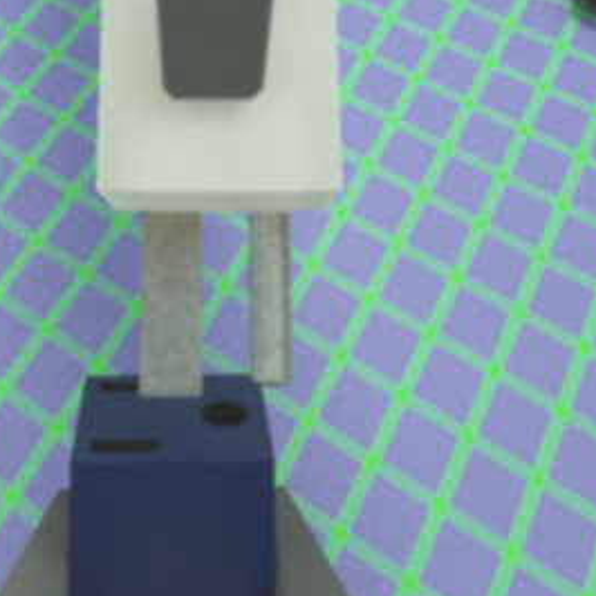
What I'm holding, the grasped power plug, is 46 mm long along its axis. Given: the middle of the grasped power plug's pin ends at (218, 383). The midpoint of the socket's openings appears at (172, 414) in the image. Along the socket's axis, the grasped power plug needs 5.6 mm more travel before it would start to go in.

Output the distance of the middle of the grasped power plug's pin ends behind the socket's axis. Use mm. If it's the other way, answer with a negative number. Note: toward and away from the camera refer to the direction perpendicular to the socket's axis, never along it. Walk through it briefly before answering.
Tip at (218, 383), socket at (172, 414)
Gap along the axis ≈ 5.6 mm
Pushed straight in, it lands at (218, 436)
Its miss has a component of 22.0 px toward the viewer
Scale that way ≈ 4.79 px/mm
Offset = 22.0 / 4.79 = 4.6 mm
Answer: -4.6
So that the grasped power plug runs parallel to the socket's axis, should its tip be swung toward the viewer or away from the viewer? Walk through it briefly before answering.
If it were straight, the grasped power plug would be seen about 64° from end-on
It's seen about 80° from end-on
Its rear end leans 80 - 64 = 16° away from the viewer, so its tip points toward the viewer
Answer: away
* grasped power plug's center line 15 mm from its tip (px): (217, 235)
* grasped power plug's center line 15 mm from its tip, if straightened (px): (218, 242)
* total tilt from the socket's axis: 15 degrees
